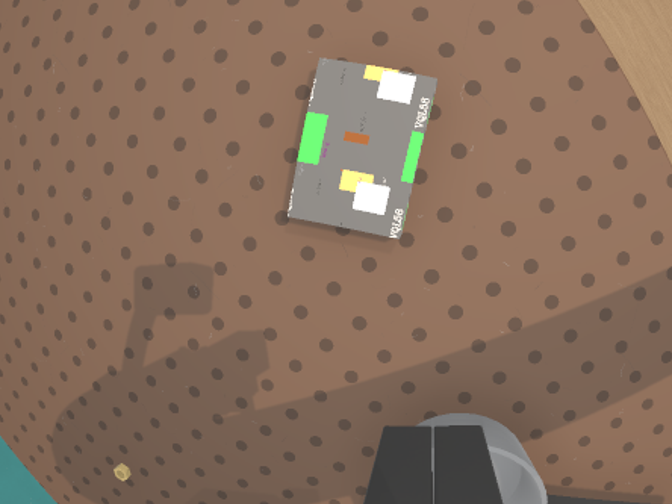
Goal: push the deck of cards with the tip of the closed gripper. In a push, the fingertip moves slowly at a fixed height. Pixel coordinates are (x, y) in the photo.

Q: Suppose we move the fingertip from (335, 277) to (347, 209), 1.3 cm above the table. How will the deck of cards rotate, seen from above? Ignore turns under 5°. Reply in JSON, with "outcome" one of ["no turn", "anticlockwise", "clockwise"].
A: {"outcome": "no turn"}
